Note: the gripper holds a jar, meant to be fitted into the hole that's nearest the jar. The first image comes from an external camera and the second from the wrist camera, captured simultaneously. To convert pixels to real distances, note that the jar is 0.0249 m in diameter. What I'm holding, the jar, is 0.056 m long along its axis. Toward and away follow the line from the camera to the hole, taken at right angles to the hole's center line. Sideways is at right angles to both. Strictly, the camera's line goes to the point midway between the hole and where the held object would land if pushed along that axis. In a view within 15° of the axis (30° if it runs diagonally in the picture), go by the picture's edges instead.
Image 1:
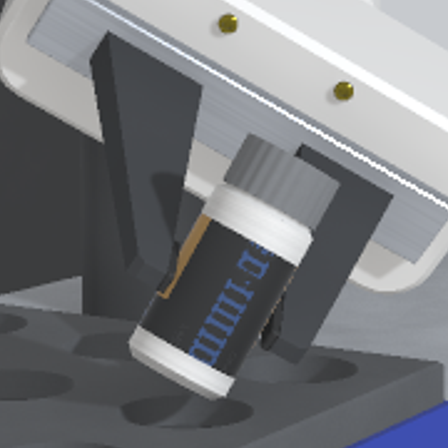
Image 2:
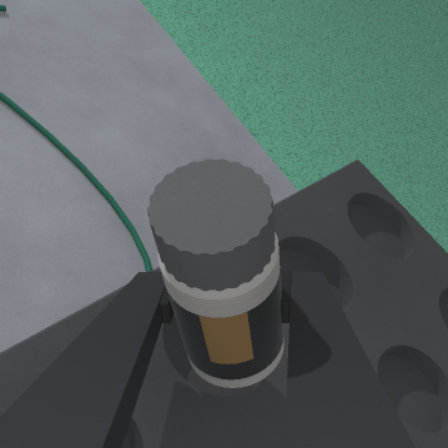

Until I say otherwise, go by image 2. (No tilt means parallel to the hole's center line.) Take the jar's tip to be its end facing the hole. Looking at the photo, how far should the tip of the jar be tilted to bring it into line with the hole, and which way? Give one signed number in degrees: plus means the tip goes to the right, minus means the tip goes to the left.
-22.9°
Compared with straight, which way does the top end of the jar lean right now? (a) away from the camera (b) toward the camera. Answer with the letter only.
b
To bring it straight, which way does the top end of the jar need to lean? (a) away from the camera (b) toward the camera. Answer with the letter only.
a
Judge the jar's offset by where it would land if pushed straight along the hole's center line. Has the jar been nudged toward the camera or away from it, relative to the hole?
Toward it
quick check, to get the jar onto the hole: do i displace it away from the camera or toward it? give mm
away from the camera, 2 mm
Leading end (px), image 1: (172,377)
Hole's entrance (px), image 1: (185,411)
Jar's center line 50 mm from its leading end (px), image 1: (280,183)
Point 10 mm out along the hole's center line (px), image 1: (185,368)
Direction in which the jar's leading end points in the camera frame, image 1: [-0.49, 0.87, 0.03]
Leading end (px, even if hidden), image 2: (236,347)
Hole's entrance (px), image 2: (217,344)
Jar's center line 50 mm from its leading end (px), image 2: (214,225)
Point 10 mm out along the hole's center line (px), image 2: (233,325)
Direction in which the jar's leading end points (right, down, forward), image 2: [0.00, 0.54, 0.84]
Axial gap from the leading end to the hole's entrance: 7 mm
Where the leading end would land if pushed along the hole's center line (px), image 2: (224,360)
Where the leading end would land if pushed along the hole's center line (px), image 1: (172,407)
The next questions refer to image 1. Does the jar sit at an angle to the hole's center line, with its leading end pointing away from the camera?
No
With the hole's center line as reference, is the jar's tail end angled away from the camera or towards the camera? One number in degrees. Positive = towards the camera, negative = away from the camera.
-10.5
